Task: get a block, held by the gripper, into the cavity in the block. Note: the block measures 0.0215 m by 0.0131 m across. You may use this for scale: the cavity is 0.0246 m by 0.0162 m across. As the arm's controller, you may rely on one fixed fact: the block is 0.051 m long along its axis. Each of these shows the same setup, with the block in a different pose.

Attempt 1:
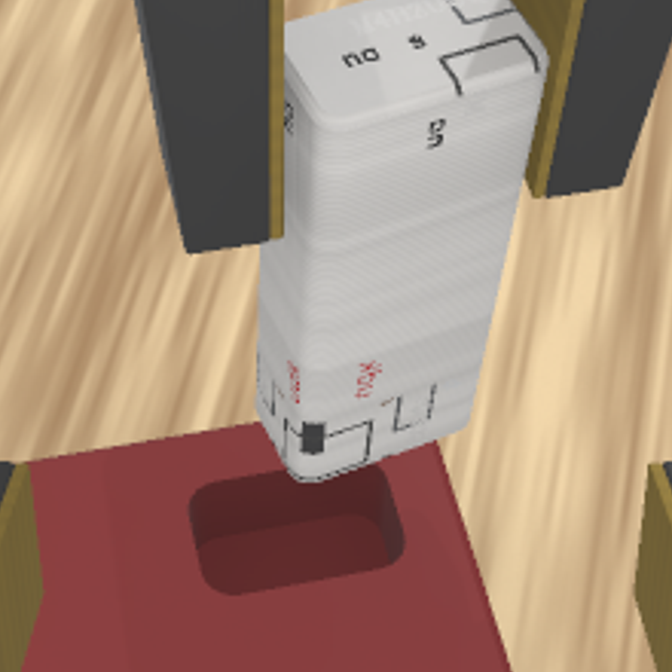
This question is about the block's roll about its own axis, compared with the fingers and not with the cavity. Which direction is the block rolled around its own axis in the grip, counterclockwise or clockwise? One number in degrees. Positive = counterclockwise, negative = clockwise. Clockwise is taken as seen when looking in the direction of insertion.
12

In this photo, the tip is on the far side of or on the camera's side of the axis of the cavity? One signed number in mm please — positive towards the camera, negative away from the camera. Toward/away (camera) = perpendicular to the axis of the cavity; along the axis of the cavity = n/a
-2.0

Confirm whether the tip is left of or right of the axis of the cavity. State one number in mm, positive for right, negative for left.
7.0

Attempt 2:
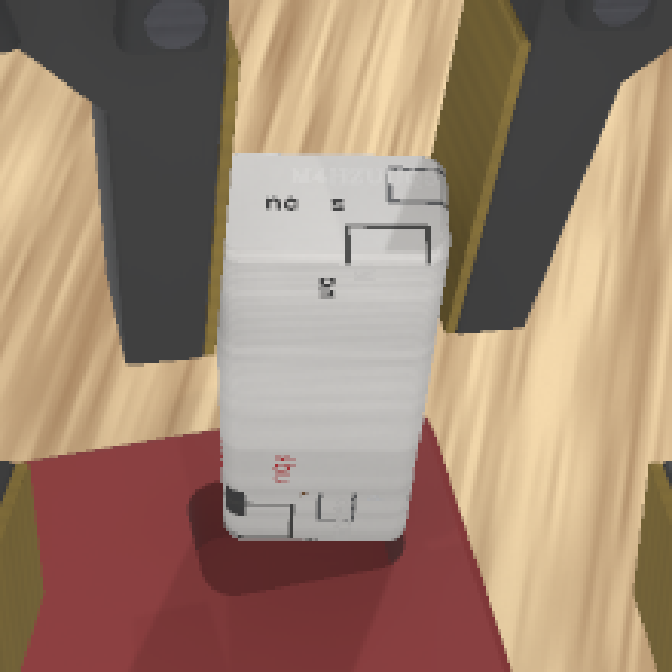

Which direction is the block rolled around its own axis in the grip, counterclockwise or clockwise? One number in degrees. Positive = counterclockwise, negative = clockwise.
-12

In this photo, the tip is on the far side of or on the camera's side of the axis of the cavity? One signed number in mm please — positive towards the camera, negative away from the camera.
-3.1

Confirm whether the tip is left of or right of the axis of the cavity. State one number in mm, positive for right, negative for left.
2.1
